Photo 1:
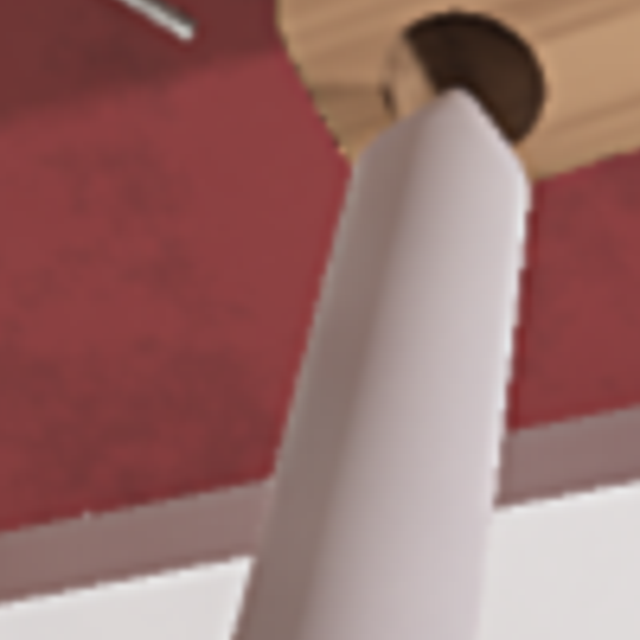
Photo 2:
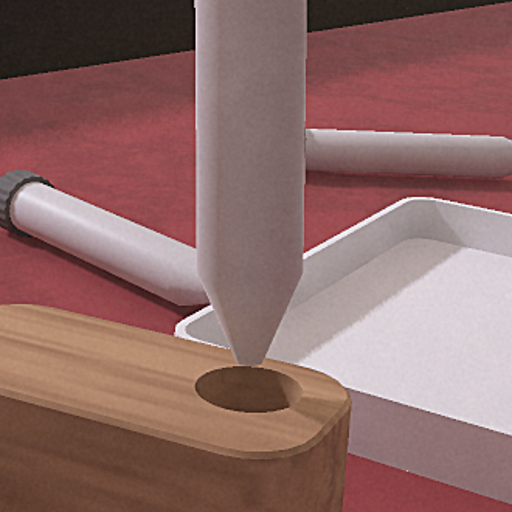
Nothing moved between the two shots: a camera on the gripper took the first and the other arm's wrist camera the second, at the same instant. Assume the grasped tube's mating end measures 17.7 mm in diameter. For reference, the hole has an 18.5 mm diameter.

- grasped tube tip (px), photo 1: (454, 108)
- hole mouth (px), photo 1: (462, 85)
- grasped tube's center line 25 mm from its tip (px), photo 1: (428, 247)
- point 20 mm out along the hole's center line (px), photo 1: (426, 188)
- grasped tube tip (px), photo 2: (249, 361)
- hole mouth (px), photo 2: (248, 388)
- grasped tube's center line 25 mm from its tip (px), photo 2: (250, 218)
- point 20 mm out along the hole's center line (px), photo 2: (256, 278)
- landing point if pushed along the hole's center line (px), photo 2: (248, 388)
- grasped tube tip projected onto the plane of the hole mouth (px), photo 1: (463, 83)

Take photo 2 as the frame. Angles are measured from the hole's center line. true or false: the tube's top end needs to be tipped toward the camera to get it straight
true

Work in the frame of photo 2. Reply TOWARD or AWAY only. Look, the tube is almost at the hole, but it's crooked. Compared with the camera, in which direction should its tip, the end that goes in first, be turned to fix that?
AWAY

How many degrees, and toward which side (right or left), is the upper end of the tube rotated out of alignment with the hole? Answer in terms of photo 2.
3° to the left

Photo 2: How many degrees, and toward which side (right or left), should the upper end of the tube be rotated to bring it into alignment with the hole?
3° to the right

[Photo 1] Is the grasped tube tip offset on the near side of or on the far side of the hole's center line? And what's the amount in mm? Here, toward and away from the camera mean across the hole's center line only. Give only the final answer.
0.2 mm to the near side
